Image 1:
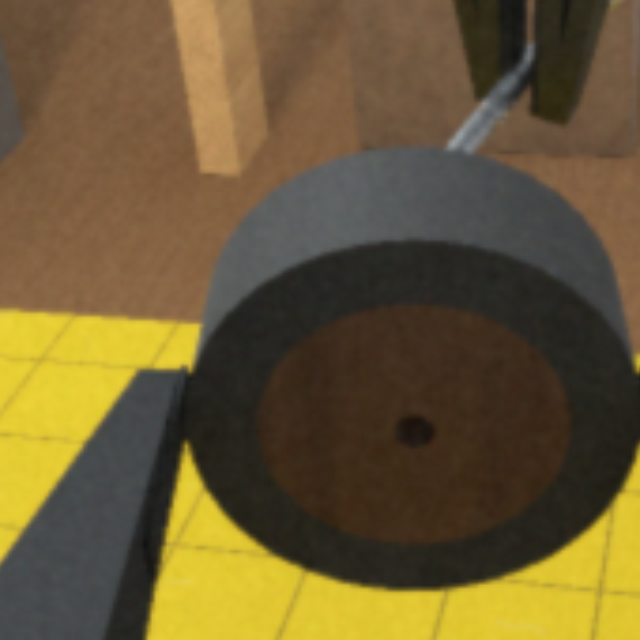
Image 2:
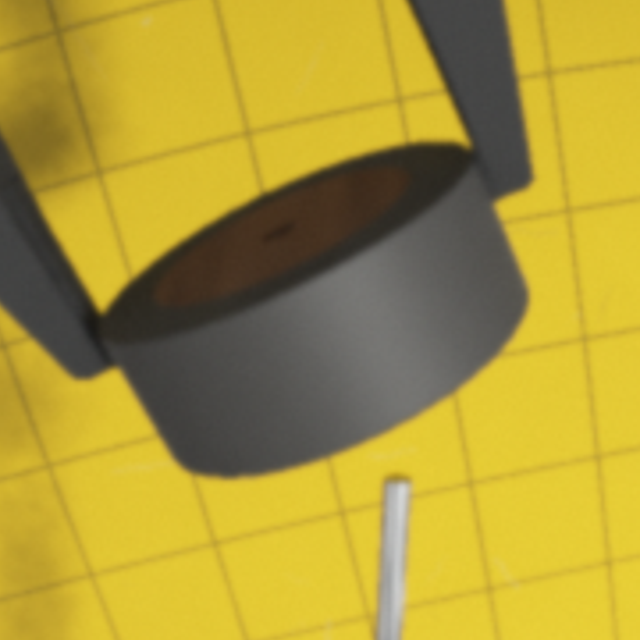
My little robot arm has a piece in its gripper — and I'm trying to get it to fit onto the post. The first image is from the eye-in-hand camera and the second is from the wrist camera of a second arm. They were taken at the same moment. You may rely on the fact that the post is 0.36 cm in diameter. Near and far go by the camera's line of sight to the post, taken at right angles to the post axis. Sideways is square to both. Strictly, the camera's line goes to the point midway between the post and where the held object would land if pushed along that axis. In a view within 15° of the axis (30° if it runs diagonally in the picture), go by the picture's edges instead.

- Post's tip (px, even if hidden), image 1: (410, 214)

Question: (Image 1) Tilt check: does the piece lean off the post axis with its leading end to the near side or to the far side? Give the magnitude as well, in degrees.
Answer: Far side, 19°

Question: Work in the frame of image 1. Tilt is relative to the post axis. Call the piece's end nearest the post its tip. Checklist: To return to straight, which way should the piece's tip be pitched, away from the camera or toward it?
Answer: The tip should be pitched 19° toward the camera.
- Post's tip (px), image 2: (397, 478)
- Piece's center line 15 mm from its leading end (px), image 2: (295, 263)
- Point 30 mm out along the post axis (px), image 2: (412, 243)
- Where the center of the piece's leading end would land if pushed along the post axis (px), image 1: (461, 259)
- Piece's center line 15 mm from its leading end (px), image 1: (414, 405)
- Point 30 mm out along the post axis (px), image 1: (288, 368)
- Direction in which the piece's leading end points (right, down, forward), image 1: [0.00, -0.56, 0.83]

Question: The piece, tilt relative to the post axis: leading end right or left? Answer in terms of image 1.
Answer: Left

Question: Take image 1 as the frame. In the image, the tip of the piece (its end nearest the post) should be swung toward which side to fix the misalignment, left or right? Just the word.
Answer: right
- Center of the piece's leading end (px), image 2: (347, 365)
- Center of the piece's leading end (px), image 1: (414, 323)
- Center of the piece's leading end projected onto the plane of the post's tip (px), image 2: (343, 463)

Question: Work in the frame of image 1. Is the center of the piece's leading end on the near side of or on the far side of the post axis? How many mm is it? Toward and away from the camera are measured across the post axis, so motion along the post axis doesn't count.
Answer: Far side, 0.9 mm

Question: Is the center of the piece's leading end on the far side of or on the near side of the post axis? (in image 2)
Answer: Far side
